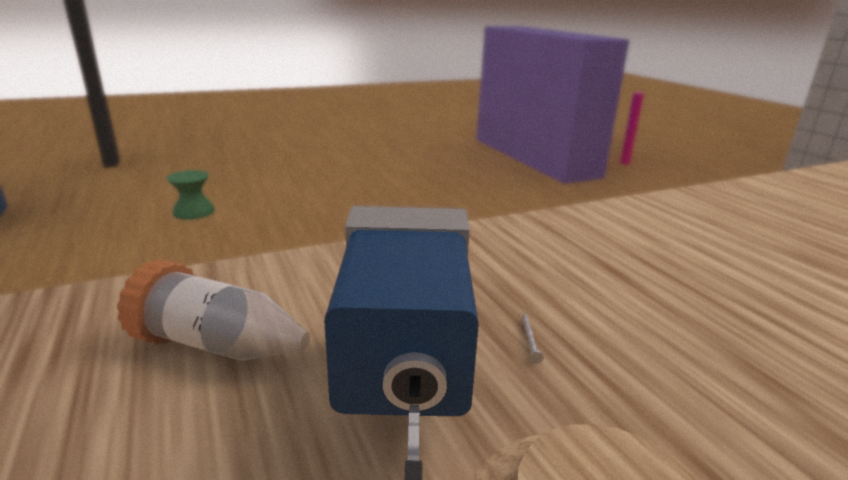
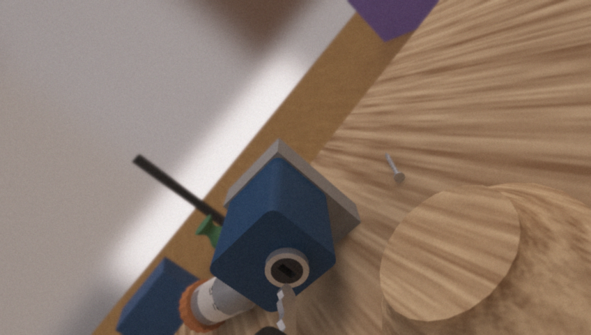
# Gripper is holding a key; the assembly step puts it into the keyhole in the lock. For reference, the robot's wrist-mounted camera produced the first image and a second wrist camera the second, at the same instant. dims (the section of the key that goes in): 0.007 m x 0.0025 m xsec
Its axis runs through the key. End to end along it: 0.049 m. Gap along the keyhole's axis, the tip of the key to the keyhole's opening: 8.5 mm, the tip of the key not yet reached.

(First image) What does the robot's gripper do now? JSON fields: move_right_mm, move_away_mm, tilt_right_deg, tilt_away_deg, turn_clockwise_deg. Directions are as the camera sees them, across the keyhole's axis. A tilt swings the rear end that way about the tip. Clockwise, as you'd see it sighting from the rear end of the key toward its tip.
{"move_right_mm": 0.0, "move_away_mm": 0.2, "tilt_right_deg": 0, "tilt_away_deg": -1, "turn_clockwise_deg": 0}
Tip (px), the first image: [414, 407]
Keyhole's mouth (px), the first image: [414, 386]
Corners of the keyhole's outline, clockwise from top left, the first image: [409, 375], [420, 375], [420, 397], [408, 396]
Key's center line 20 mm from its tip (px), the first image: [413, 472]
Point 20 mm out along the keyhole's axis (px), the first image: [413, 442]
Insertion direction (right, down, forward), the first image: [0.00, -0.43, 0.90]
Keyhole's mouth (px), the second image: [286, 271]
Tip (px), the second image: [286, 286]
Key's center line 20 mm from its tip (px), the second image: [285, 330]
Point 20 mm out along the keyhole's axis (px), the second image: [285, 310]
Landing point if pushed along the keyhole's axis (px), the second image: [286, 270]
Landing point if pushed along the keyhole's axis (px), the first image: [414, 385]
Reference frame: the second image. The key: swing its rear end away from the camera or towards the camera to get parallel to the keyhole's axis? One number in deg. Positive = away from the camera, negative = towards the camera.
-0.3
